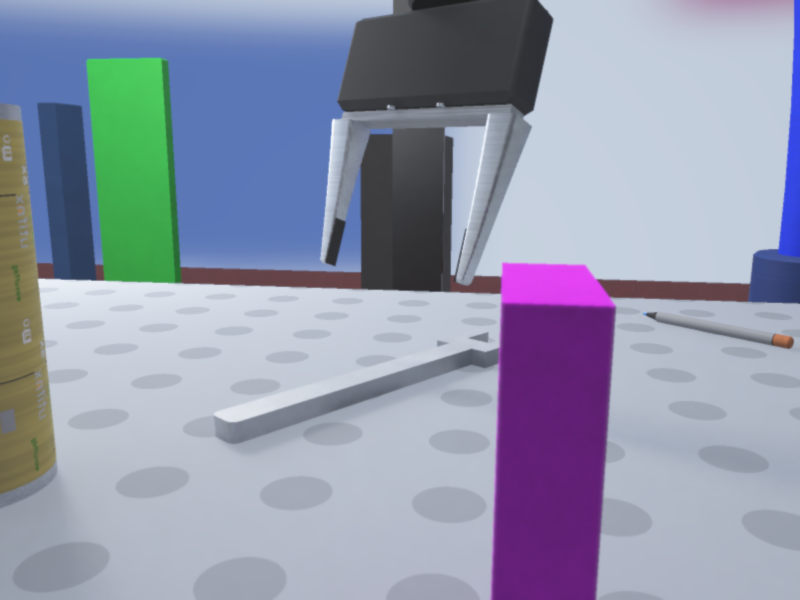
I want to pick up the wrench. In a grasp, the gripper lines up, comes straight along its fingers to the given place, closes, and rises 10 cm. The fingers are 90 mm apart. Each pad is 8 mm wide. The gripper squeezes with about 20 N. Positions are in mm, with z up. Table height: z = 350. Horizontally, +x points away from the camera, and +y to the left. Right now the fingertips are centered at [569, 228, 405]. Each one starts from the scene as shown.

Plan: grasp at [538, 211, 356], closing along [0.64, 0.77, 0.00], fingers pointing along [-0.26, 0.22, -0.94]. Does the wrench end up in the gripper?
Yes

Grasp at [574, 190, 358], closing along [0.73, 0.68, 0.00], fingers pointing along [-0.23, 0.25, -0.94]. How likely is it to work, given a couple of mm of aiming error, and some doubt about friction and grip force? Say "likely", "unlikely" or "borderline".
borderline

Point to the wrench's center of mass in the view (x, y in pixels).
[398, 373]

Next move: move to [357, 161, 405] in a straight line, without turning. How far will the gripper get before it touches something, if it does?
All the way

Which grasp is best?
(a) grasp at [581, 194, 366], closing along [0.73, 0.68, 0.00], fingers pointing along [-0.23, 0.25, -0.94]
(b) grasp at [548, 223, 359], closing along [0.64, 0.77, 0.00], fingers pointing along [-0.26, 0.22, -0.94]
(b)

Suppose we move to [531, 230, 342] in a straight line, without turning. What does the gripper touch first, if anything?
The table

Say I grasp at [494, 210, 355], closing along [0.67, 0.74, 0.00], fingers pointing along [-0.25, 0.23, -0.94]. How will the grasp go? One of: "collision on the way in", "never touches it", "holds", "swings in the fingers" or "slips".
collision on the way in

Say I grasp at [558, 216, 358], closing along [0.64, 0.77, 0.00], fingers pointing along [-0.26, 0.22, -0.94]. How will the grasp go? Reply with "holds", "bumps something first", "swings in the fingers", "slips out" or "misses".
holds

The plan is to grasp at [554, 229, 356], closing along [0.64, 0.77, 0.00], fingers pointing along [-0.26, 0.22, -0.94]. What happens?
It's held firmly, and lifts cleanly.

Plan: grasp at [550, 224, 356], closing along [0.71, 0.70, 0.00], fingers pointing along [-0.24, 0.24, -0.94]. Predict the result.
It's held firmly, and lifts cleanly.
